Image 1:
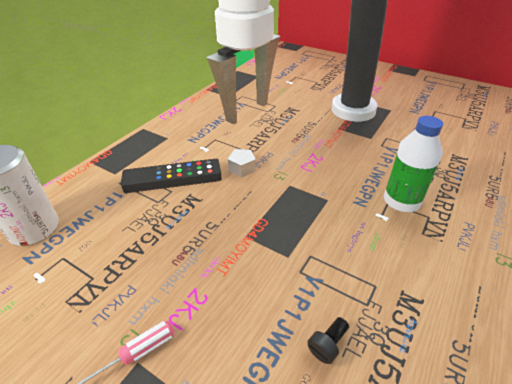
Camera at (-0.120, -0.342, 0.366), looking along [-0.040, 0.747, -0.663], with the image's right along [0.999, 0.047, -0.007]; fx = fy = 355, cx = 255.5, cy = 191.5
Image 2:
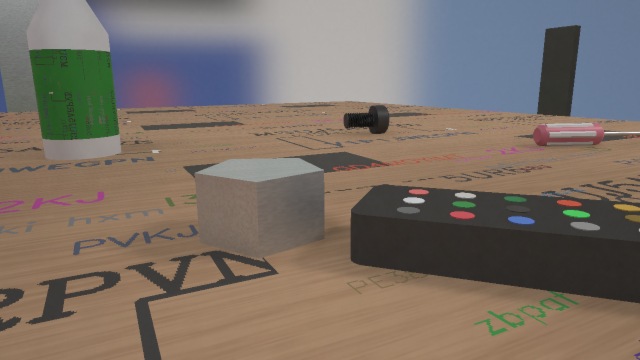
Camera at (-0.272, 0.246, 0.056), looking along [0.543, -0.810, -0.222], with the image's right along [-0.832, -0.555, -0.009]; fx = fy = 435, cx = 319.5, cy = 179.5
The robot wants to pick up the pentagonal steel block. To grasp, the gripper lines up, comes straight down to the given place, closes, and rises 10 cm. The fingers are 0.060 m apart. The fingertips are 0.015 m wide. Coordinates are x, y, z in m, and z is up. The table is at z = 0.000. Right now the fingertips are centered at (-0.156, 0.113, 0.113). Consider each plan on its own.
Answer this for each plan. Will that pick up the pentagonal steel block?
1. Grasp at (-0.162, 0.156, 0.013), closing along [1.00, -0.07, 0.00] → No
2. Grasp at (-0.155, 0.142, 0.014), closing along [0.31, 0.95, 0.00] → No
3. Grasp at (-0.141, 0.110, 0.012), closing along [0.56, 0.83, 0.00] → No
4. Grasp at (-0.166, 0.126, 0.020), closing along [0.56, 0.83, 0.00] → Yes
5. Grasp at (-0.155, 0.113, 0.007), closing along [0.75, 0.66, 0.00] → Yes
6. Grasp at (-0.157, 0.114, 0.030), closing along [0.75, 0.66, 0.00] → No
